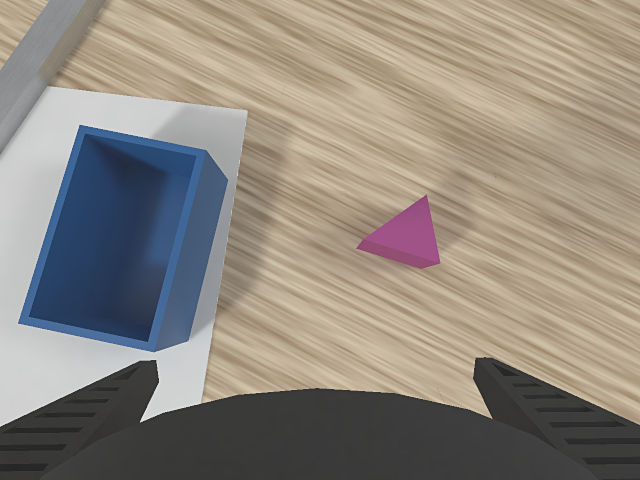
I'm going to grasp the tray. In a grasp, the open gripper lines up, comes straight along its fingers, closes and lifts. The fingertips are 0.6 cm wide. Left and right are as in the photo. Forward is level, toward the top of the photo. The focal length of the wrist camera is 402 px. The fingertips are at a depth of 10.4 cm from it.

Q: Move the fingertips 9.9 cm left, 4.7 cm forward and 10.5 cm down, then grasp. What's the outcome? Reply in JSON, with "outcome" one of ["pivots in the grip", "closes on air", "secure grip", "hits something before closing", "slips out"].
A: {"outcome": "secure grip"}

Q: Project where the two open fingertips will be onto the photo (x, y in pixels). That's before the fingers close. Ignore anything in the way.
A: (52, 244) and (207, 243)
